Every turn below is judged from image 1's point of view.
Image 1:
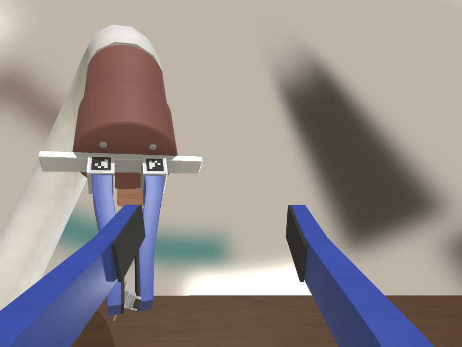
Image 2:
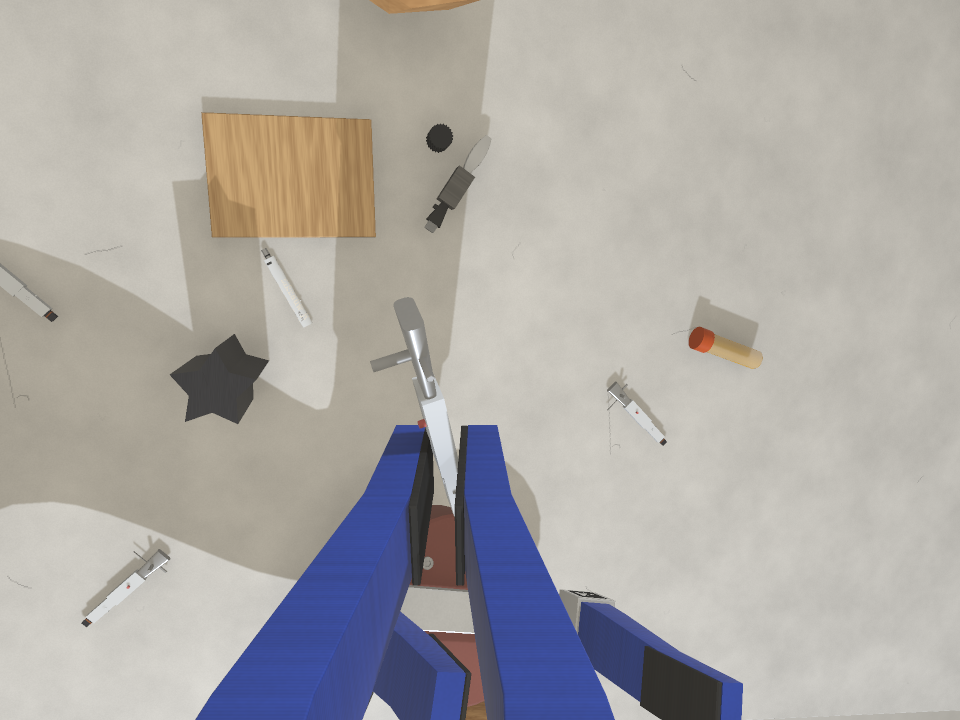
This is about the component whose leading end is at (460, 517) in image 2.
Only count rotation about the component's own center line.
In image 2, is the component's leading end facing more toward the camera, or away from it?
away
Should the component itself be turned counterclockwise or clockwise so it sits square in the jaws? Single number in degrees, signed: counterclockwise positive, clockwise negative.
19.5
